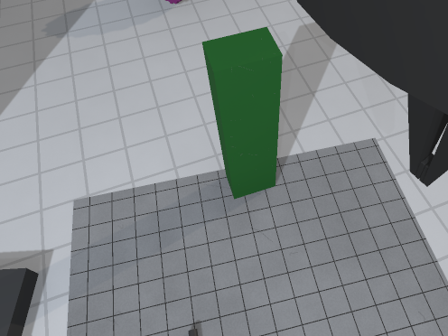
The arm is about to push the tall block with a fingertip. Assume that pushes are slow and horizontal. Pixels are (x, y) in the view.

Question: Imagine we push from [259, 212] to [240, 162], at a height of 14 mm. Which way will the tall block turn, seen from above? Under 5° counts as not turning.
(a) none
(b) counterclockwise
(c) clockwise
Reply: c
